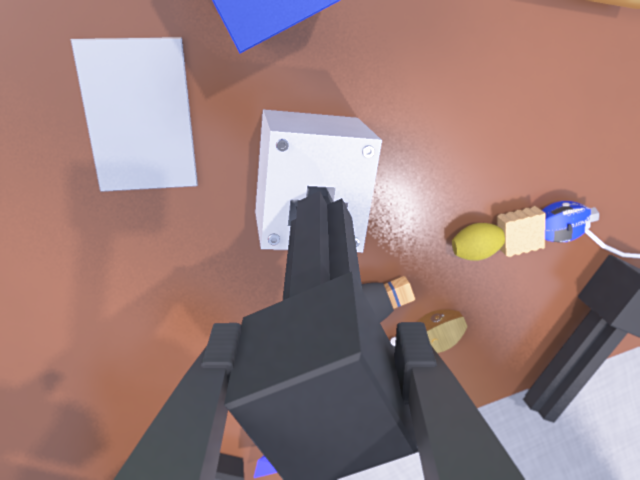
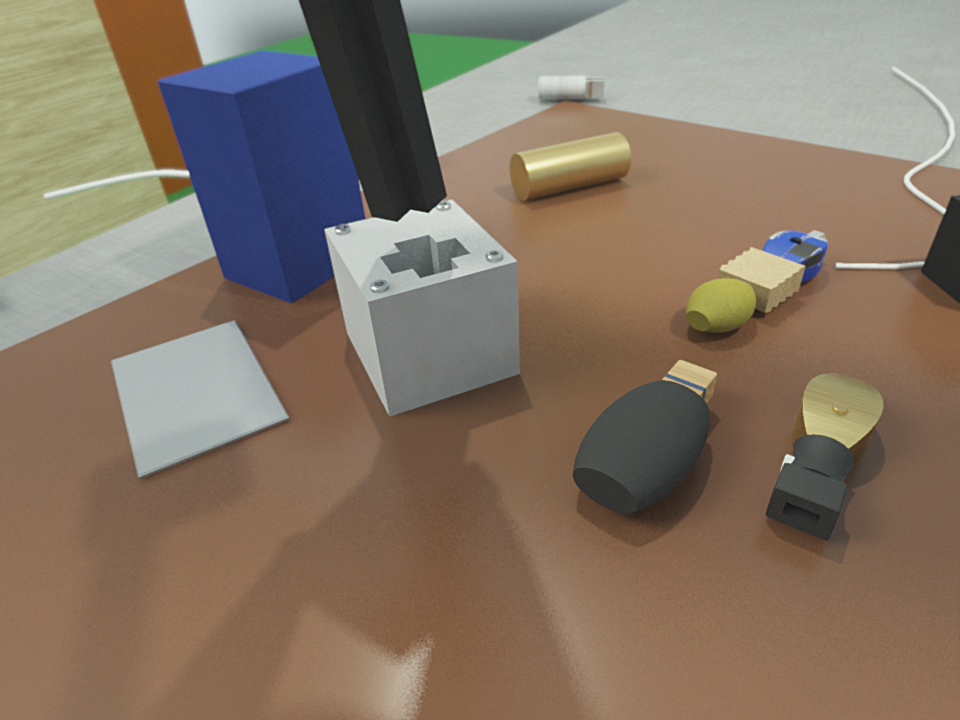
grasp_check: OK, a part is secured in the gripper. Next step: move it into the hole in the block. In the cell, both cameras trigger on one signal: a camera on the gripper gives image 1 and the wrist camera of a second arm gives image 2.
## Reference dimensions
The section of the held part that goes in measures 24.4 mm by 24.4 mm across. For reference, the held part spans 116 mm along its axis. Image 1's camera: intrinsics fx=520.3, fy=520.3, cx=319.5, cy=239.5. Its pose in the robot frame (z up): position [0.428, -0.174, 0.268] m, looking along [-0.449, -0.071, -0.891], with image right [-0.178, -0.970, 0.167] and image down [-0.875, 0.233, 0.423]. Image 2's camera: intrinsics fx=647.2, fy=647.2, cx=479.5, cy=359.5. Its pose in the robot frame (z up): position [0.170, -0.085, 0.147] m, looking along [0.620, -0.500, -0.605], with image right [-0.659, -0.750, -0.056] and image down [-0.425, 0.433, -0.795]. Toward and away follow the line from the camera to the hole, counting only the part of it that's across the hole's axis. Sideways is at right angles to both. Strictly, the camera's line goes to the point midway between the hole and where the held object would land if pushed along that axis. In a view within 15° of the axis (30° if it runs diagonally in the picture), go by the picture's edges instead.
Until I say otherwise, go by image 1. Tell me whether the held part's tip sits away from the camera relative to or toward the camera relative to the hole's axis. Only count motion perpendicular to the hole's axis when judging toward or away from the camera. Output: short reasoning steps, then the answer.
Image 1: tip at [321, 219], hole at [318, 214]
Image 2: tip at [407, 199], hole at [425, 255]
Let g be the gap along the axis, d the offset away from image 1's camera, and s the offset to the right in image 1
s ≈ 0.5 mm
In image 1 it looks 2.6 mm out along the axis: 0.41 g + 0.91 d = 2.6
In image 2 it looks 18.1 mm out along the axis: 0.89 g - 0.33 d + 0.33 s = 18.1
Solving: g = 18.2 mm, d = -5.3 mm
Answer: toward

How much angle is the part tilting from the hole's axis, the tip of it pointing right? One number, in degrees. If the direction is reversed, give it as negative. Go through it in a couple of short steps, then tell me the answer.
Tip at [321, 219]
50 mm back along its center line: [322, 281]
If it were straight, that would be at [346, 275]
The difference has a component of 23.9 px left
At about 2.89 px/mm, that's 23.9 / 2.89 = 8.3 mm
Its rear end leans asin(8.3 / 50) = 10° that way, so its tip points right
Answer: 10

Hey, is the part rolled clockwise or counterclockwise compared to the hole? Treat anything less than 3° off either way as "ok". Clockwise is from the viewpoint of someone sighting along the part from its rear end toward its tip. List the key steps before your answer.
Across its tip, its midline runs from [296, 230] to [347, 207]
Matched to the hole, that would run from [293, 216] to [349, 222]
So it's rolled about 33° counterclockwise
Answer: counterclockwise

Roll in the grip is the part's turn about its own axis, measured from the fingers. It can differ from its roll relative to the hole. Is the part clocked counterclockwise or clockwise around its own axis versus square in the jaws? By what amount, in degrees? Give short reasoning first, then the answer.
Across its tip, its midline runs from [296, 230] to [347, 207]
Square in the fingers, that would run from [293, 219] to [349, 219]
So it's rolled about 26° counterclockwise
Answer: counterclockwise, 26°
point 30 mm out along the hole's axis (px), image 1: [329, 241]
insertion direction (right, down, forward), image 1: [-0.17, -0.42, 0.89]
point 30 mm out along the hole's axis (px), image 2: [414, 166]
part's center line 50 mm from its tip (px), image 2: [359, 34]
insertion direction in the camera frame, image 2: [0.06, 0.79, 0.60]
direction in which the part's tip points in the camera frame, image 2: [0.18, 0.71, 0.68]
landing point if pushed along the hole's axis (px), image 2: [414, 250]
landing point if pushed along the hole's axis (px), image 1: [314, 204]

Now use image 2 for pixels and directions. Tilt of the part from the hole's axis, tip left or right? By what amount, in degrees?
right, 8°

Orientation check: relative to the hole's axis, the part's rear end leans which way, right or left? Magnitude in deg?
left, 8°

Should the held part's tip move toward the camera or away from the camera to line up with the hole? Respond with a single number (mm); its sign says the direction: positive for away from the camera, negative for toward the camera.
-4.2

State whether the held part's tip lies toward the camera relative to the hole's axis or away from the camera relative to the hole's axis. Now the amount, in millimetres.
away, 4.2 mm
